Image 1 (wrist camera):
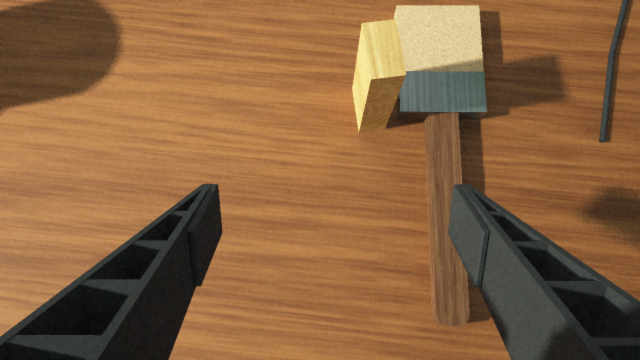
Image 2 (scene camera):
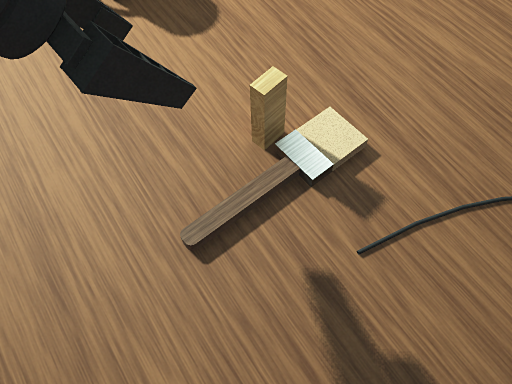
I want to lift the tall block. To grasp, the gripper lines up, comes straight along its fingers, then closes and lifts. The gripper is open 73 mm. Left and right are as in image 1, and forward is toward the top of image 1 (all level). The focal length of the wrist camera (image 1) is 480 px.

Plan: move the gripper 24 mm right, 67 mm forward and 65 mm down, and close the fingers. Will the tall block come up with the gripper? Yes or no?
Yes

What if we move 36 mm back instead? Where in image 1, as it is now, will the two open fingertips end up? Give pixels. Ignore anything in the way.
[215, 326] and [457, 327]

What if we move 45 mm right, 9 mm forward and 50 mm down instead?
[351, 206] and [524, 206]

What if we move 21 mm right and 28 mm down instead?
[291, 220] and [486, 220]

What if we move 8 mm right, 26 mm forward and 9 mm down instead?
[252, 138] and [461, 138]

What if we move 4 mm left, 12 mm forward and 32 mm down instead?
[230, 192] and [417, 192]

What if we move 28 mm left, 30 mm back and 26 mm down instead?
[153, 304] and [357, 304]

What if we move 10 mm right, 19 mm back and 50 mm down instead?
[267, 274] and [445, 274]

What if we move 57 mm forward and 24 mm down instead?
[239, 75] and [426, 75]
